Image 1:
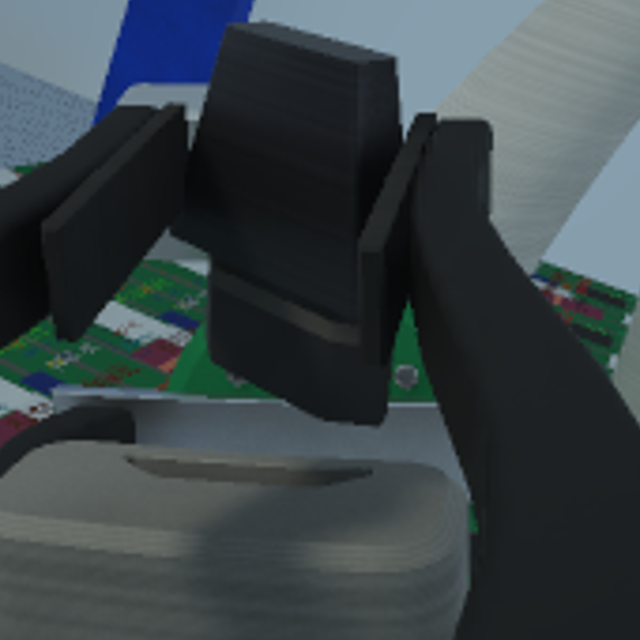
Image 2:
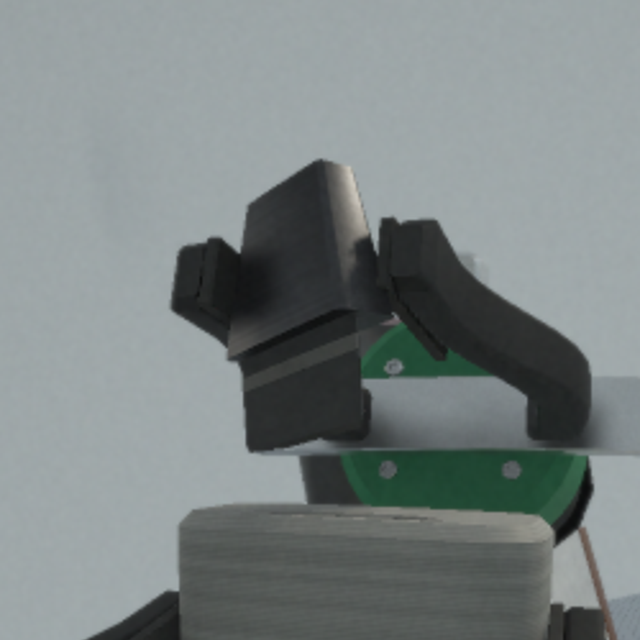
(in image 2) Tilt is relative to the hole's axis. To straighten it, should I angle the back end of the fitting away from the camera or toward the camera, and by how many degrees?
Toward the camera, 8 degrees
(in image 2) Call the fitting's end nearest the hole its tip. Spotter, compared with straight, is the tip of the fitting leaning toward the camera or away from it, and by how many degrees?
Toward the camera, 8°
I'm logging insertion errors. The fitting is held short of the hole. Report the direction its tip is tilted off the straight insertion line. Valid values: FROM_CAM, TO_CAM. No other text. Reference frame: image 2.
TO_CAM
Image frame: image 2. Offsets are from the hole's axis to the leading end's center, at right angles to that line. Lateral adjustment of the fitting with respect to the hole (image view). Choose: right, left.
Right
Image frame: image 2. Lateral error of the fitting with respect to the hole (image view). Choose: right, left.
Left
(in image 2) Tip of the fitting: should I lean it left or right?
Left.
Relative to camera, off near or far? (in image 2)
Far
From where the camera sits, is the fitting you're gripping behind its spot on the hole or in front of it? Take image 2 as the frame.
Behind
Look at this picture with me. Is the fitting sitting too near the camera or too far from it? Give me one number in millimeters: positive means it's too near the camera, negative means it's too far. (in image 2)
-2 mm
